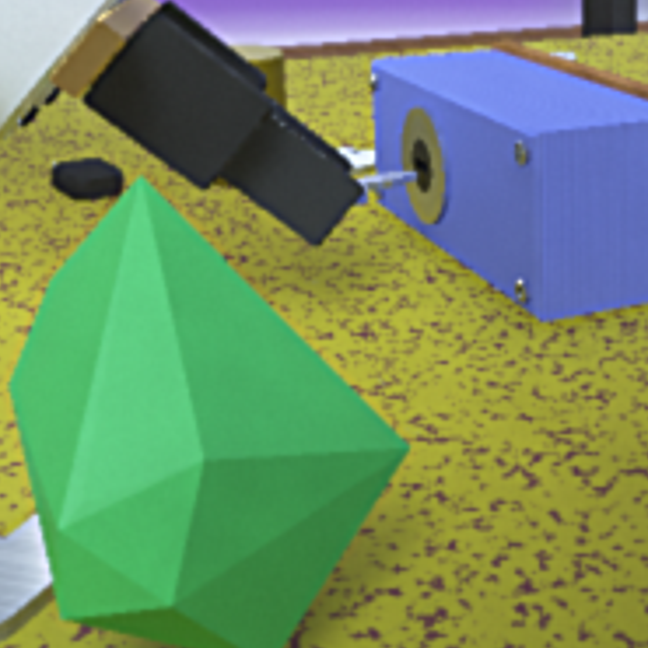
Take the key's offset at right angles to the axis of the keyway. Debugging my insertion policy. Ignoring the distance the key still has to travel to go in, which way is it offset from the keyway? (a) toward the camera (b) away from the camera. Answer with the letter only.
a
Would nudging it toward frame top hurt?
No
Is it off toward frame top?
No
